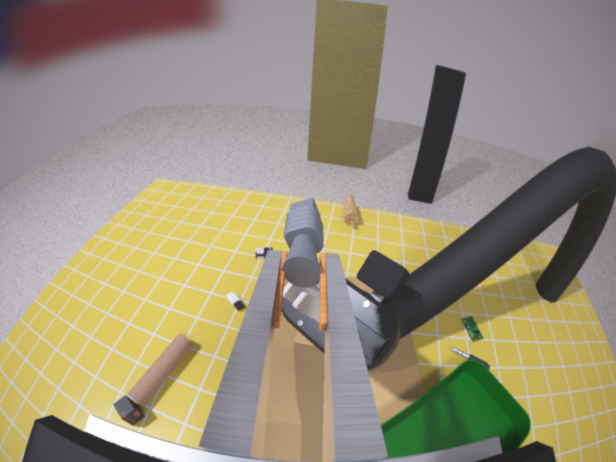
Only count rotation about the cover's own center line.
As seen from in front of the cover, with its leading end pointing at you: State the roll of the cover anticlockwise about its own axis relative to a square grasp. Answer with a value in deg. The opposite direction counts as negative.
-23
